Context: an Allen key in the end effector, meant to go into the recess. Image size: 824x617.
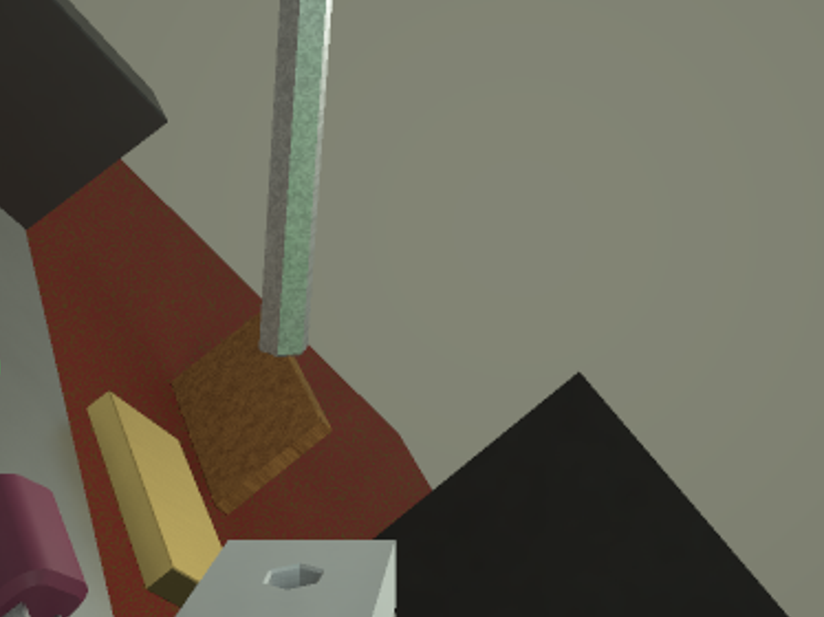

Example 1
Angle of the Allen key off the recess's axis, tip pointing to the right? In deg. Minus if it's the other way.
-4.7
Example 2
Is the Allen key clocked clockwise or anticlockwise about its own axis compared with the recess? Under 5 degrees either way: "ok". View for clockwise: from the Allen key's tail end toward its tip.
ok
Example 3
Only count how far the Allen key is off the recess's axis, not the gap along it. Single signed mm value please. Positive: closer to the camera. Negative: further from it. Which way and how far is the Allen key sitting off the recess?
-1
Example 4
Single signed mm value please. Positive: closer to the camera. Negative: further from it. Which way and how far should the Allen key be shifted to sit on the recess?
1
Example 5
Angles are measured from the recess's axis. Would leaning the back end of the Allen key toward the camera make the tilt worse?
Yes
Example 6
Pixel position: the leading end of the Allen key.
(283, 350)
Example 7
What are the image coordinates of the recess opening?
(293, 576)
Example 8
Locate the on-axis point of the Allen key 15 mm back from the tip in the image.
(296, 142)
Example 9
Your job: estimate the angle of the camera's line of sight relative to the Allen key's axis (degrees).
71.0
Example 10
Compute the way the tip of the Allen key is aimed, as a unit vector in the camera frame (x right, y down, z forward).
[-0.11, 0.97, 0.20]
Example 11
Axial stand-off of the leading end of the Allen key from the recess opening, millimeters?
16 mm
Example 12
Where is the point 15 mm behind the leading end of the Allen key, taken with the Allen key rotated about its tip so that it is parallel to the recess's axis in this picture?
(278, 139)
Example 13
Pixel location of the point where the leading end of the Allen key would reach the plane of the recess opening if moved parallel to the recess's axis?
(288, 569)
